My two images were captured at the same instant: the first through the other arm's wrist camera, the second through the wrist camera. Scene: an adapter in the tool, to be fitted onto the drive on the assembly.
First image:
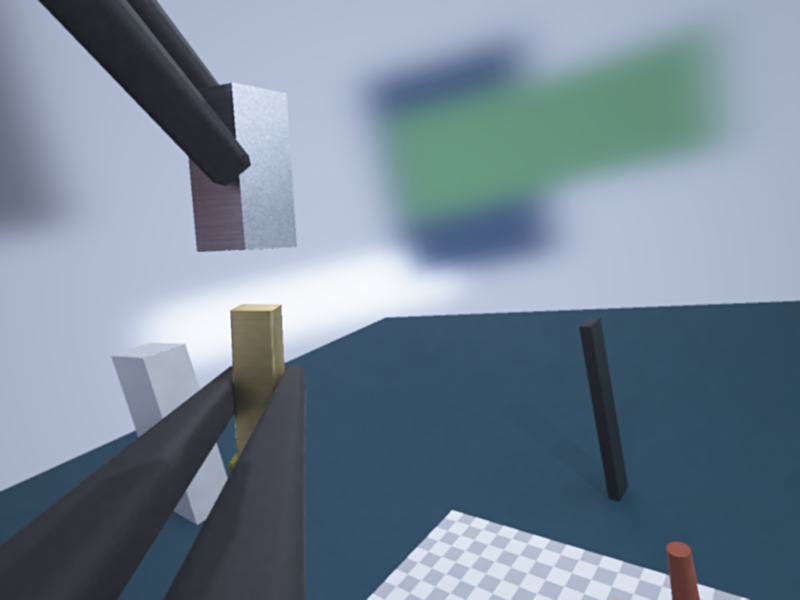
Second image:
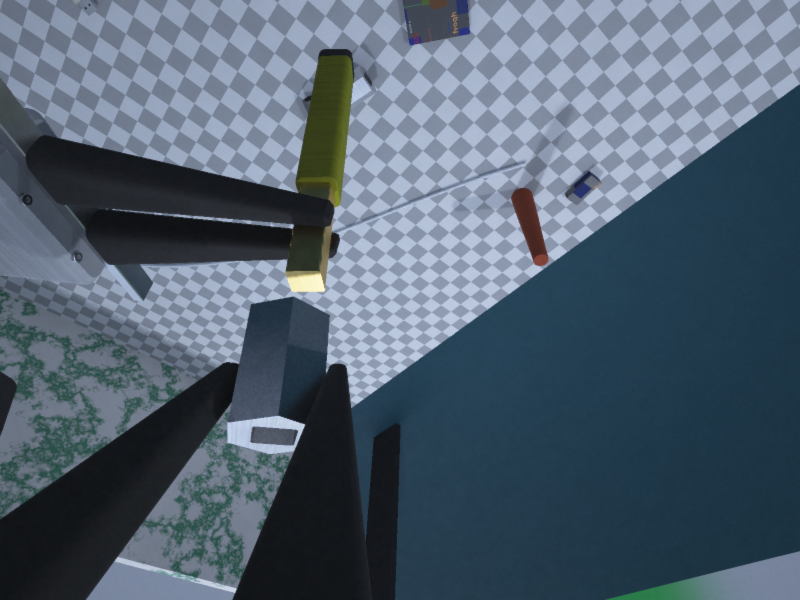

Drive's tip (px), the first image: [256, 306]
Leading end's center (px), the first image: [250, 249]
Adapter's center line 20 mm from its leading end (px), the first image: [244, 178]
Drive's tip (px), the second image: [305, 281]
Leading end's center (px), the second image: [288, 321]
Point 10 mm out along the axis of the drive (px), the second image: [302, 304]
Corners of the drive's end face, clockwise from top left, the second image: [284, 271], [319, 270], [325, 291], [291, 291]
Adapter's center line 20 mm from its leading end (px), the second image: [282, 372]
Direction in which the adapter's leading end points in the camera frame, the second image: [-0.03, -0.79, 0.61]
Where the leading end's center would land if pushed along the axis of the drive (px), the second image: [295, 281]
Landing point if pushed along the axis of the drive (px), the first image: [252, 308]

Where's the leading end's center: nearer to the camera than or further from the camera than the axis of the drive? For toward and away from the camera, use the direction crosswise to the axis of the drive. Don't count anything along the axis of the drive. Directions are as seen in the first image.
Nearer

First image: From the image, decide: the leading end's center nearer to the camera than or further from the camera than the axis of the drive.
Nearer

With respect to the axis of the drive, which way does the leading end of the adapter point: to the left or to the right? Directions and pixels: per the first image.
Right

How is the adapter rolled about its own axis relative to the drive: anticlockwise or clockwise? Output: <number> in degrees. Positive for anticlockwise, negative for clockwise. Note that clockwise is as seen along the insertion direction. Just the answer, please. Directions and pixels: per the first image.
-17

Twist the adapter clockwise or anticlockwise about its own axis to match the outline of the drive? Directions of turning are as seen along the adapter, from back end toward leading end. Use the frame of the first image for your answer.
Anticlockwise

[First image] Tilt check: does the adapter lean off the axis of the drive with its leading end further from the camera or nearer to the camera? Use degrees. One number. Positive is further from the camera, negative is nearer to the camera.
-3
